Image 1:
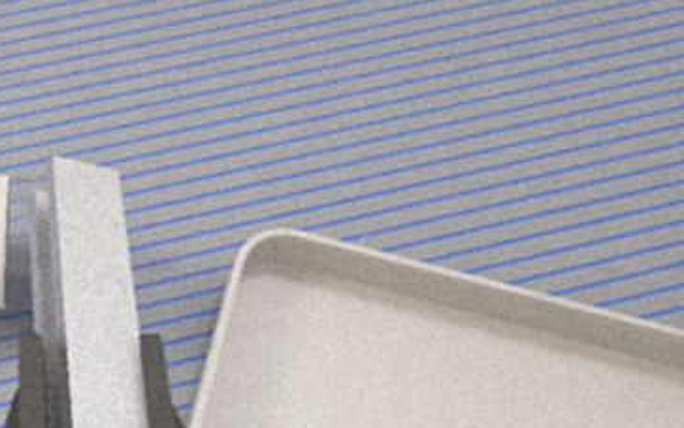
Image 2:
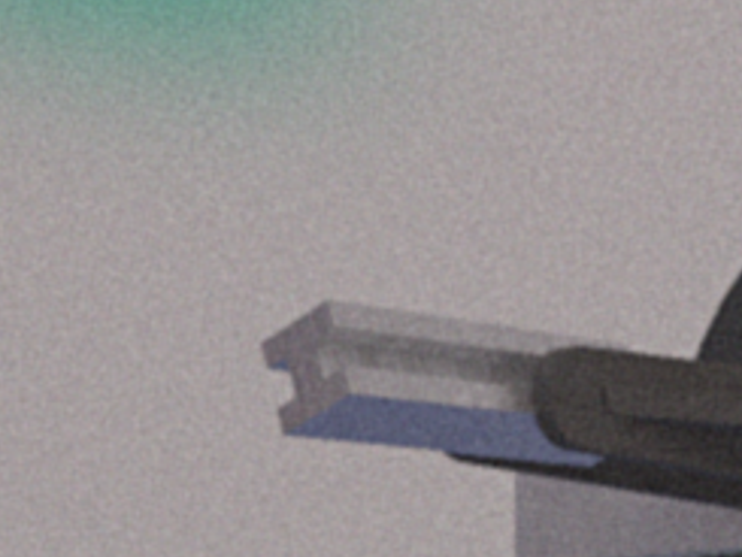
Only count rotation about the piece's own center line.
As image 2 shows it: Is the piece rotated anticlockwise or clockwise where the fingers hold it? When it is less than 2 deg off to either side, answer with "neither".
anticlockwise
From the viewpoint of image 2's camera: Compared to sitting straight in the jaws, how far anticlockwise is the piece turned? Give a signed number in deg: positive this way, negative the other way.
19
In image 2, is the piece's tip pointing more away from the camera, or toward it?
toward
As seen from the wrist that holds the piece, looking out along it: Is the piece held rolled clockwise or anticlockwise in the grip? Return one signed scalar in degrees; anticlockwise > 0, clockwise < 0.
-19
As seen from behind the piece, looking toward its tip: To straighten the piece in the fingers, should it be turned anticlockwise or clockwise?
anticlockwise
